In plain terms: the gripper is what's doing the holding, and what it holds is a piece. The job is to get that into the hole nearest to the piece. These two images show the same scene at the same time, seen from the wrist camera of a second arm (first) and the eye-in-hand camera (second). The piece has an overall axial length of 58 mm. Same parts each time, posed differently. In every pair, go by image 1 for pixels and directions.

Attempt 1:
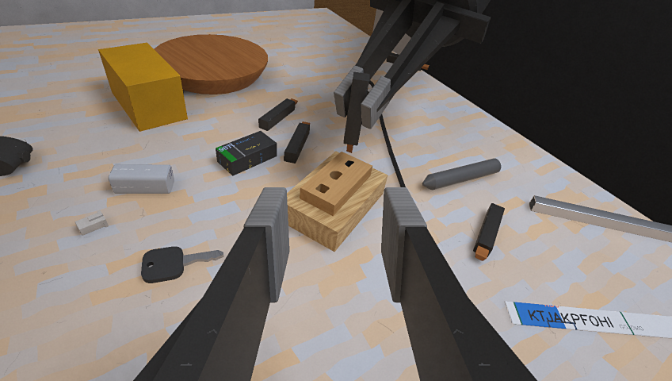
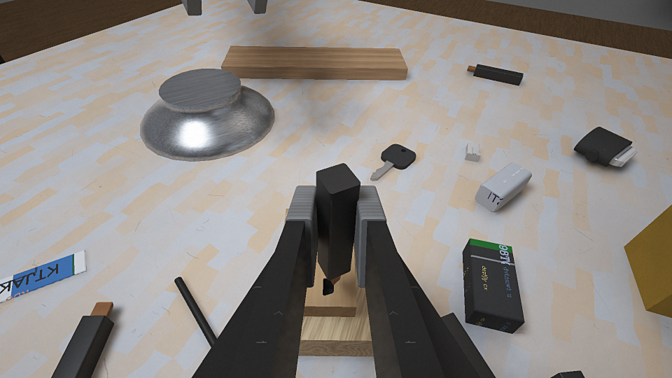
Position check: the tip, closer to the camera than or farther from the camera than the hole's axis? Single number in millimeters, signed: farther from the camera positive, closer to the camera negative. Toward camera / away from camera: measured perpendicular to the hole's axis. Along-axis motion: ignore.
1.6
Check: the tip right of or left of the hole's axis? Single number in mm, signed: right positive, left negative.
-1.5
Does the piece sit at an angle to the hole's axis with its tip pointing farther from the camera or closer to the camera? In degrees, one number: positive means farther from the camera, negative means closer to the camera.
0
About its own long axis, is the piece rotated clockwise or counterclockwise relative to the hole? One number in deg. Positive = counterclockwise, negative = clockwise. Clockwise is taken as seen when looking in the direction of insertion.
27
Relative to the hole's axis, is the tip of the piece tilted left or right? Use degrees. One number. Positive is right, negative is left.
0
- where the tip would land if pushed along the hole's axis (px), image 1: (347, 161)
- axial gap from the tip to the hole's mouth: 11.3 mm

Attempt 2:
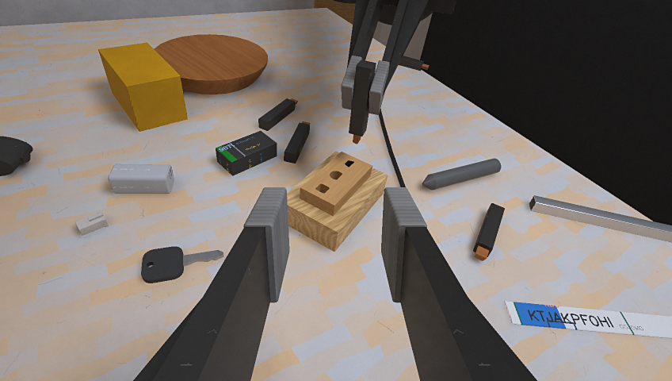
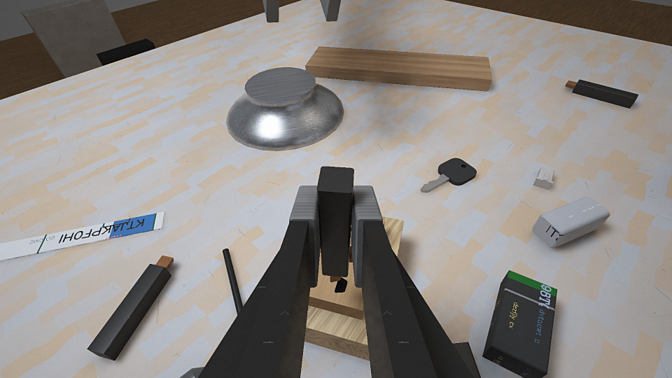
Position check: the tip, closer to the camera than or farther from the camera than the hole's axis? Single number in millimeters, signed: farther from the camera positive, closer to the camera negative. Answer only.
4.2
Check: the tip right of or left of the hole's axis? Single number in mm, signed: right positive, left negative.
2.5
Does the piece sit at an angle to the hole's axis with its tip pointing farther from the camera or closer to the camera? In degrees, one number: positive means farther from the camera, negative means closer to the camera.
-1
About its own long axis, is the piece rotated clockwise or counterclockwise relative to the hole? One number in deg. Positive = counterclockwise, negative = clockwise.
11
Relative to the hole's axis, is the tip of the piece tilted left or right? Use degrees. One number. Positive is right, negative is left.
2
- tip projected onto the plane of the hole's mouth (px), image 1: (352, 160)
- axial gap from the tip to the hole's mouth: 18.1 mm
